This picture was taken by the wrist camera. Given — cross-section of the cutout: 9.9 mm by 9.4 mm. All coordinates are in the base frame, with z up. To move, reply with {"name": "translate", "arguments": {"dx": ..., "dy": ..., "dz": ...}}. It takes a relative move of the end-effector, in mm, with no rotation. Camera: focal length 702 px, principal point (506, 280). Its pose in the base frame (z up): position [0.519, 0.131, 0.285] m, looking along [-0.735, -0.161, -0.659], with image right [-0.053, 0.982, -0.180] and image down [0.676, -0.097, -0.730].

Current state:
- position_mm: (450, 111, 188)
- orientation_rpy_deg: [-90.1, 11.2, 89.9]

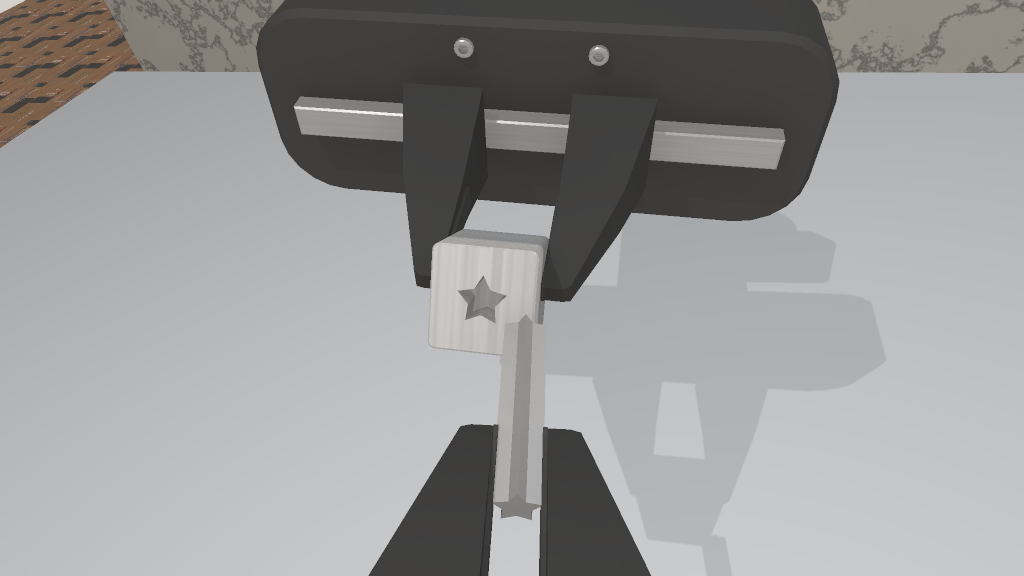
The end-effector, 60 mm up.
{"name": "translate", "arguments": {"dx": 0, "dy": 0, "dz": 60}}

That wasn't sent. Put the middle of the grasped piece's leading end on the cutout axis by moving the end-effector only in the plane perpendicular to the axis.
{"name": "translate", "arguments": {"dx": -3, "dy": -8, "dz": 5}}
